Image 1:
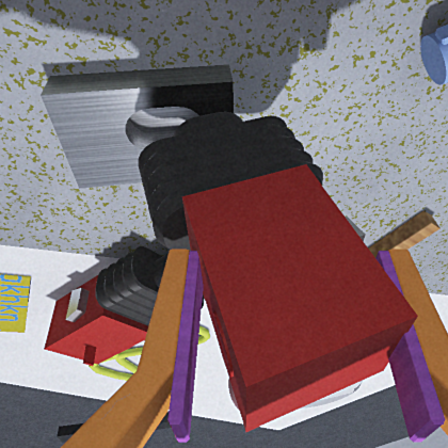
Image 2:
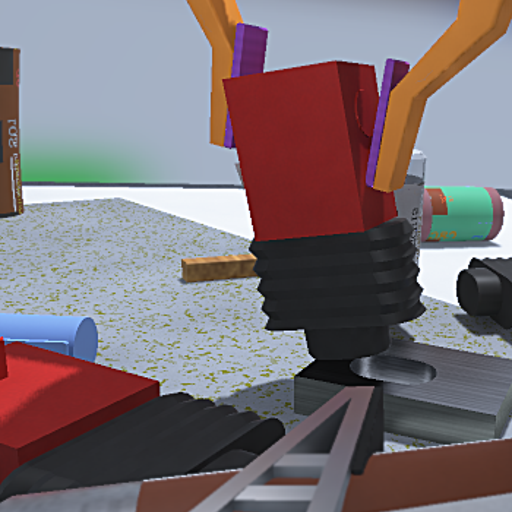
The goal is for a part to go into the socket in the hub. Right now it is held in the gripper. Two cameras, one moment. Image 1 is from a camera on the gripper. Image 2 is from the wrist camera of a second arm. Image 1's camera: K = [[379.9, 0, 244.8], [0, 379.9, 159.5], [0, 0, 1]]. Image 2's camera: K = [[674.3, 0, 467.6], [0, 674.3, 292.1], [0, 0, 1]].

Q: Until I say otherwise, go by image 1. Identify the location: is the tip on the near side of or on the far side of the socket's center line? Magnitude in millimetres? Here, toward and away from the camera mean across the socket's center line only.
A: 0 mm

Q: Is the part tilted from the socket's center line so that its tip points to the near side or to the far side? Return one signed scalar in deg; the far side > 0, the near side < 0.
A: 1

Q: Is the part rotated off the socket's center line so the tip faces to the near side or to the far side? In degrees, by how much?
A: Far side, 1 degree

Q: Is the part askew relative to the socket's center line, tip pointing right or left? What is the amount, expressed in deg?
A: Left, 13 degrees
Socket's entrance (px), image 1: (165, 130)
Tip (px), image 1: (208, 135)
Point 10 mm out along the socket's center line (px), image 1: (164, 150)
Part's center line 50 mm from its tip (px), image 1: (270, 261)
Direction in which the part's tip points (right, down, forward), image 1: [-0.35, -0.62, 0.70]
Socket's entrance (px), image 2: (393, 368)
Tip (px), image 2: (350, 349)
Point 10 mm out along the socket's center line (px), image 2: (395, 335)
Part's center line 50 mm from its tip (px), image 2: (319, 172)
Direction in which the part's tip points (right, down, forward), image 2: [0.13, 0.96, 0.24]
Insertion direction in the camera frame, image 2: [-0.09, 0.95, 0.29]
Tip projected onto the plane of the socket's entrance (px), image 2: (350, 358)
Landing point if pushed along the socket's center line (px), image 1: (207, 129)
